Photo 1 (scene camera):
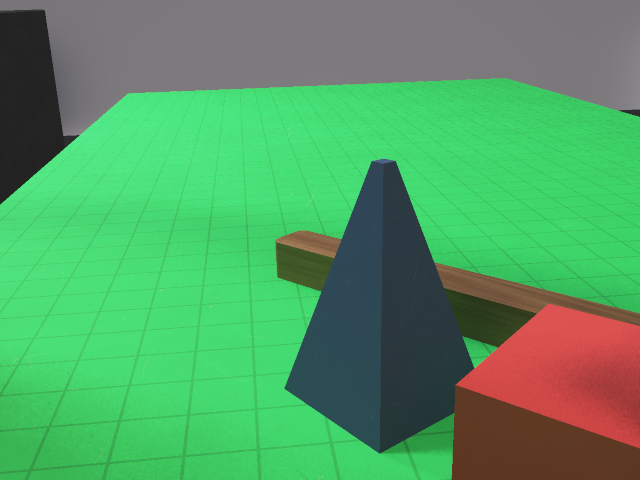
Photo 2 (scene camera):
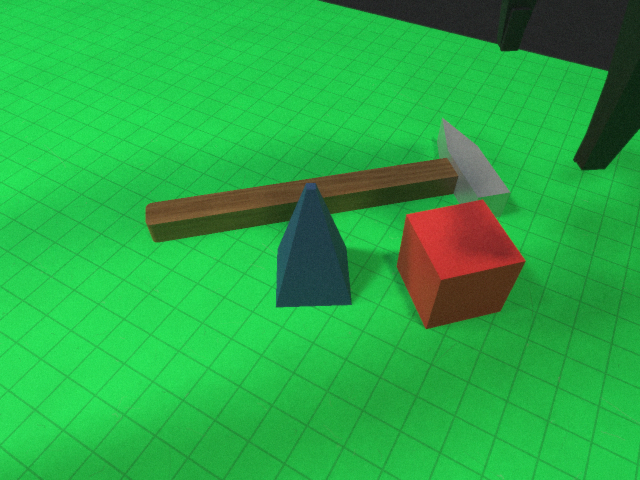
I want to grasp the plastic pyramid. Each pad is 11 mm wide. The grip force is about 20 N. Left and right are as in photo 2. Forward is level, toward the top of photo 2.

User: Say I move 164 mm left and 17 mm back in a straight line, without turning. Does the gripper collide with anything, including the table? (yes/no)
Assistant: no
